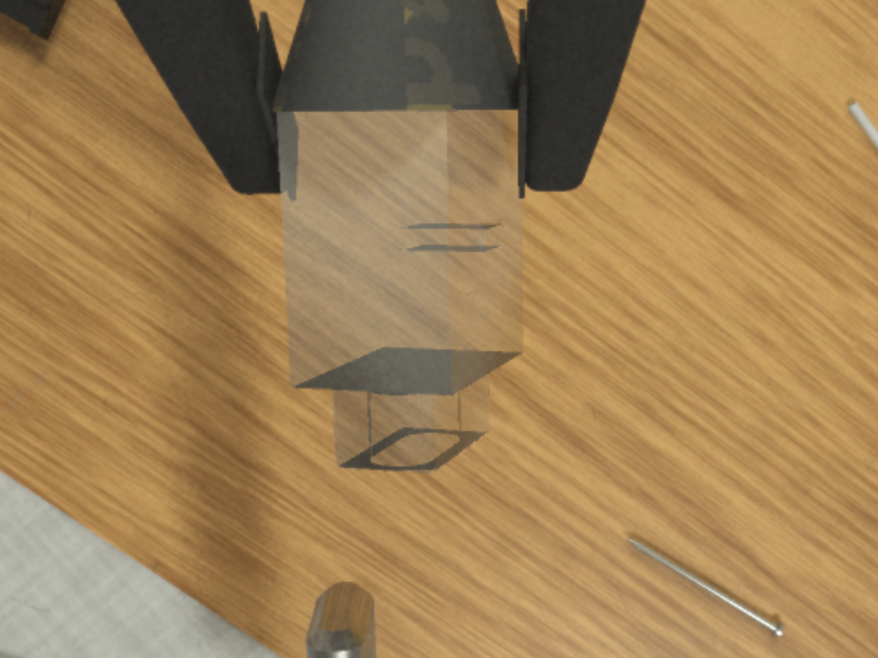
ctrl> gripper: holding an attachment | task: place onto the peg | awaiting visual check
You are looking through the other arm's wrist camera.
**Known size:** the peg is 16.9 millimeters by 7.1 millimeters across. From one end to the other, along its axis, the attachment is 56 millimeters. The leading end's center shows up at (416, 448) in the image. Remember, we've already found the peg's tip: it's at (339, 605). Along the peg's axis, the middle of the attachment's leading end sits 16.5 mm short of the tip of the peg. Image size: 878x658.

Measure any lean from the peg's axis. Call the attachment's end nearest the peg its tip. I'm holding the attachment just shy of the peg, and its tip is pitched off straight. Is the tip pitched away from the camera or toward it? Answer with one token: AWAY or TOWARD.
TOWARD

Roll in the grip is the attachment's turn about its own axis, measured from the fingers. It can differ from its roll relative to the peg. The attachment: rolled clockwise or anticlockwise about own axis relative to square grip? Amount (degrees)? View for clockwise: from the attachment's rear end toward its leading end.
clockwise, 16.8°

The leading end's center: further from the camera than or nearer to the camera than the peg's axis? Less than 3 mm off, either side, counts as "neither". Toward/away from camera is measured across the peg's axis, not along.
further

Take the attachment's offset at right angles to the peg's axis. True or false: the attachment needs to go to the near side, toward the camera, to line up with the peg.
True

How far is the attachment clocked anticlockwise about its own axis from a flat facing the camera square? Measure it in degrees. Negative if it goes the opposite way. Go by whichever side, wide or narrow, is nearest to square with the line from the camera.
-20.4

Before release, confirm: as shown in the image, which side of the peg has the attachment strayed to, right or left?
Right

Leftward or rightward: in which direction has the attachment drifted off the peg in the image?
Rightward

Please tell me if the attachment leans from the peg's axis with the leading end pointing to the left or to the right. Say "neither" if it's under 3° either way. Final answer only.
neither

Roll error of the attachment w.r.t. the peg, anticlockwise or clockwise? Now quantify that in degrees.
clockwise, 16.8°

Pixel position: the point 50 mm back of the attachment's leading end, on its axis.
(404, 15)

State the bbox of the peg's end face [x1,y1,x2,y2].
[321, 581, 357, 630]

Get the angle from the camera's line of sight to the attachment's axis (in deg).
76.4°

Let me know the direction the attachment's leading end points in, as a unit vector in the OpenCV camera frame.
[0.01, 0.97, 0.26]

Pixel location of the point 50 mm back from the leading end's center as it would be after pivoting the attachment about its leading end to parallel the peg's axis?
(401, 14)

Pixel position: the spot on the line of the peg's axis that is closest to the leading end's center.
(332, 476)

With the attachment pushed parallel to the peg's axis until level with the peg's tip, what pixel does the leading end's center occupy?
(420, 572)
